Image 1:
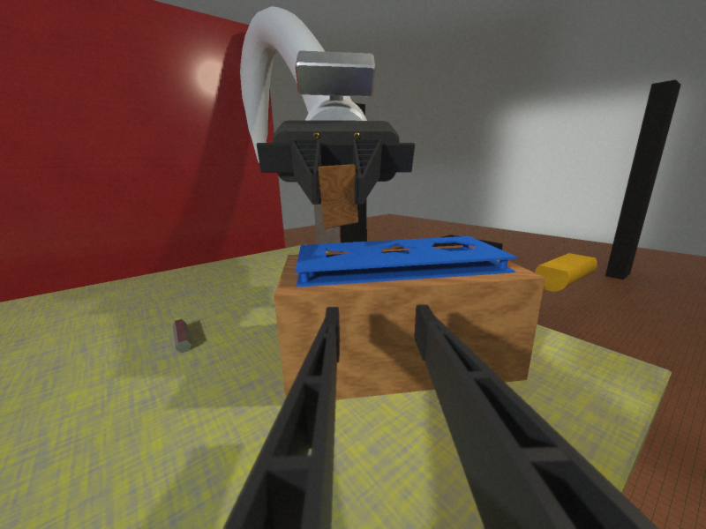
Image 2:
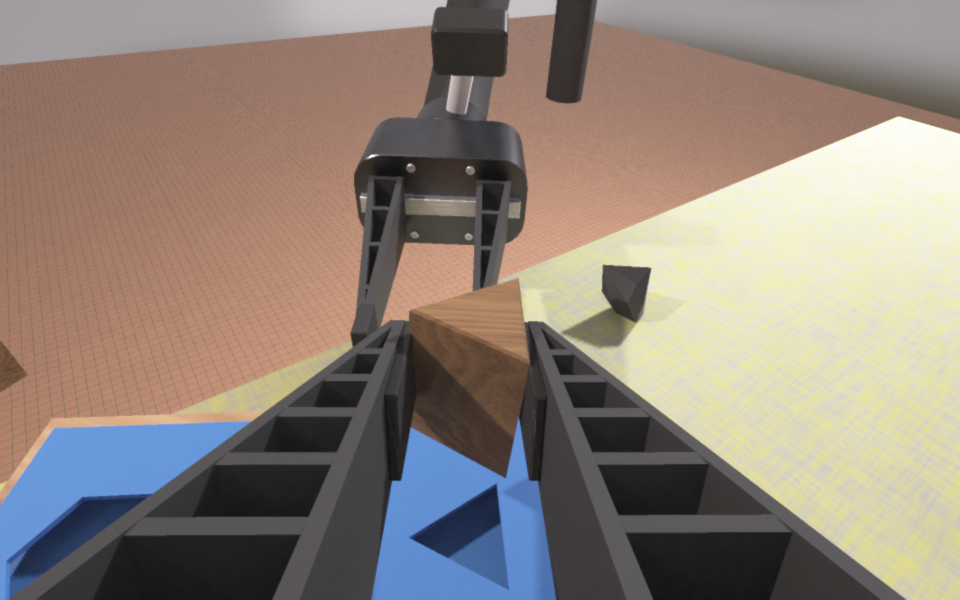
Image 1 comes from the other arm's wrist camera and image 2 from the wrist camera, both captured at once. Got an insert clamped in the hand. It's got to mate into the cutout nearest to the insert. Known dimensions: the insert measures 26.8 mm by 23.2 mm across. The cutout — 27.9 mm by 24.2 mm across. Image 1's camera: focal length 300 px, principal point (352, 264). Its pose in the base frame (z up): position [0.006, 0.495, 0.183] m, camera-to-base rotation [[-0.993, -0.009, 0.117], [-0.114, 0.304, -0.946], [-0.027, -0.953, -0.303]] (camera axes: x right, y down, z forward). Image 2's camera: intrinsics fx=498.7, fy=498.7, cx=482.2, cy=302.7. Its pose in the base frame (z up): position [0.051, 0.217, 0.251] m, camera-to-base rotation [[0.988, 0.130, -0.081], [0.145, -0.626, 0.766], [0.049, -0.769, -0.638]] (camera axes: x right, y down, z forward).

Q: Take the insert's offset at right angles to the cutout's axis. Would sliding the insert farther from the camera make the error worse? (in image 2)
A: Yes
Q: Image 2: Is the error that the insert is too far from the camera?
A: Yes
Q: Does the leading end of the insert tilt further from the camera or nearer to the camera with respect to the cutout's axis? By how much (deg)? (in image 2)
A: nearer, 1°
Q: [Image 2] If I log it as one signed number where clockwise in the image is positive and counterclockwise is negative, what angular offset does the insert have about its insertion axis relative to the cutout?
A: 4°
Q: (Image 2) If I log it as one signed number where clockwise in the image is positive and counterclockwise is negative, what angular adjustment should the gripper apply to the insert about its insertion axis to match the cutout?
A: -4°
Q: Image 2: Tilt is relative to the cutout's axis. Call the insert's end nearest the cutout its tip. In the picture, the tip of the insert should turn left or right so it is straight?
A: right
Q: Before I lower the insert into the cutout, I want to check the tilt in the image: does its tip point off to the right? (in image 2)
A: No
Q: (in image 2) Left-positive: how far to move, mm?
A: -2 mm
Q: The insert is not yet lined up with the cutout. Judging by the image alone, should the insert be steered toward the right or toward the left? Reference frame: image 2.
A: Toward the right
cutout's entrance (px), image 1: (336, 251)
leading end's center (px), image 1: (336, 224)
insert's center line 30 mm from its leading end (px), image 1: (332, 179)
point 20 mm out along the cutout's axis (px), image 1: (335, 225)
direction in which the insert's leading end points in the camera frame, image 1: [0.06, 0.95, 0.32]
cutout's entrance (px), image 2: (471, 533)
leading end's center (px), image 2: (471, 430)
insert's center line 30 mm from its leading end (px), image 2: (482, 343)
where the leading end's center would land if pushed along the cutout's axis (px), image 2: (468, 481)
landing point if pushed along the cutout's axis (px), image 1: (337, 257)
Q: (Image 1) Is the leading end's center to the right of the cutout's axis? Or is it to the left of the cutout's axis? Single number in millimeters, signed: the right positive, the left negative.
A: 1
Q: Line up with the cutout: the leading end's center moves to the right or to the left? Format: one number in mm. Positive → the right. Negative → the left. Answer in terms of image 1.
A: -1
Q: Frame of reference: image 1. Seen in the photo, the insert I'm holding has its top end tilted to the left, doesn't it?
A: Yes
